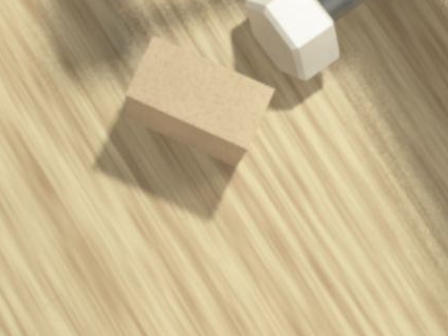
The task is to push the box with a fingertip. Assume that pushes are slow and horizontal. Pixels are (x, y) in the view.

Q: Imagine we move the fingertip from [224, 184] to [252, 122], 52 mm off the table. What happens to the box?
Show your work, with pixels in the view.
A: In the view, it goes mostly up.
The center of mass is at [196, 104]. Projected to the push's height, it's at [198, 96].
The push's line passes right of the center of mass.
Pushing up, right of the center of mass, turns it counterclockwise.
Answer: It slides, and turns counterclockwise by about 30° (seen from above).
